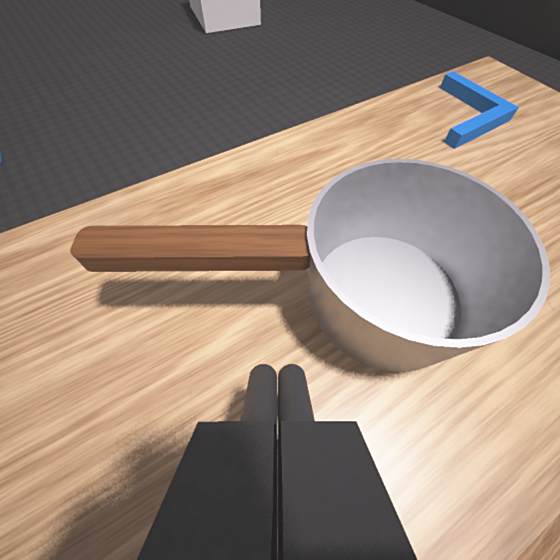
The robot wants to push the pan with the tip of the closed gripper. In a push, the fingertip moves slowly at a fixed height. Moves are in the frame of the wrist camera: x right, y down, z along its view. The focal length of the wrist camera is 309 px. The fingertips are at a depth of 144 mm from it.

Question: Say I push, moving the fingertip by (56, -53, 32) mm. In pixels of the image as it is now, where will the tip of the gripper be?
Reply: (375, 272)

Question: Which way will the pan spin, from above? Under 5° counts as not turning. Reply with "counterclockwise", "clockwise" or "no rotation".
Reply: no rotation

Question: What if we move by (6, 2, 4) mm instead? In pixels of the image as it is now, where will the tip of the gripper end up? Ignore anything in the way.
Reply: (289, 385)

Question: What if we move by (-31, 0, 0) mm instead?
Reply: (210, 384)
